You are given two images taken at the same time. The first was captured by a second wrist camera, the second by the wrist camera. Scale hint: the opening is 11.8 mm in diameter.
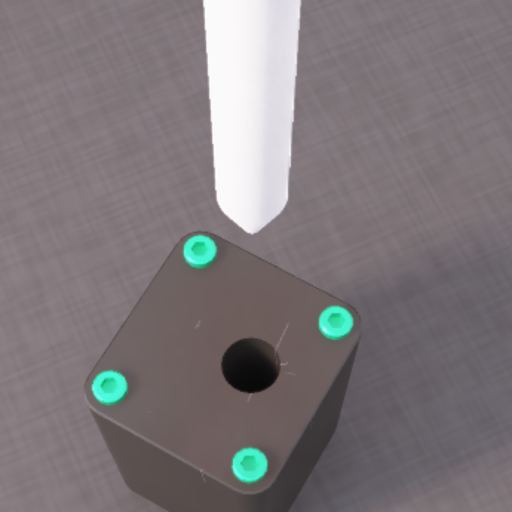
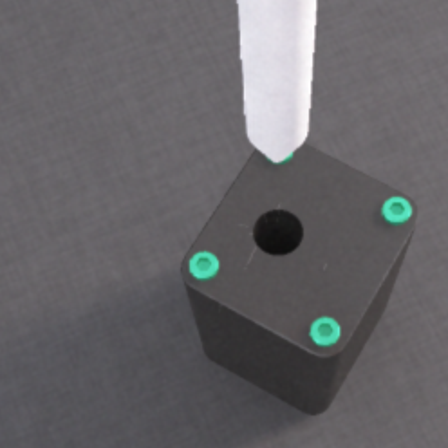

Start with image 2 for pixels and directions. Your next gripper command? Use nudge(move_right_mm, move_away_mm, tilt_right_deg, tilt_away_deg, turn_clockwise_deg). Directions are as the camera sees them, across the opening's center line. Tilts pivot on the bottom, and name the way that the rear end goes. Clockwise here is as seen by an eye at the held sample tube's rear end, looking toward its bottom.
nudge(0.3, 5.4, 0, 0, 0)
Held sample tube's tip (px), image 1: (252, 226)
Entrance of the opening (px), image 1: (250, 365)
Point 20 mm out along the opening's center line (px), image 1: (250, 322)
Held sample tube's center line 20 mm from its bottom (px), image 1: (252, 149)
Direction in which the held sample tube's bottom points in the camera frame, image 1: [0.00, 0.28, 0.96]
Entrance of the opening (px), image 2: (278, 232)
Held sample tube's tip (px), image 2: (277, 155)
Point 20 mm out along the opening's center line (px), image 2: (278, 191)
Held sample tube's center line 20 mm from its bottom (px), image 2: (277, 89)
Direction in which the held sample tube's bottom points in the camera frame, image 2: [0.00, 0.28, 0.96]
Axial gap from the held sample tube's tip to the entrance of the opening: 43.8 mm
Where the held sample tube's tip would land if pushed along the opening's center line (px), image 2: (277, 253)
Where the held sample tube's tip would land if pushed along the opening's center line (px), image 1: (252, 340)
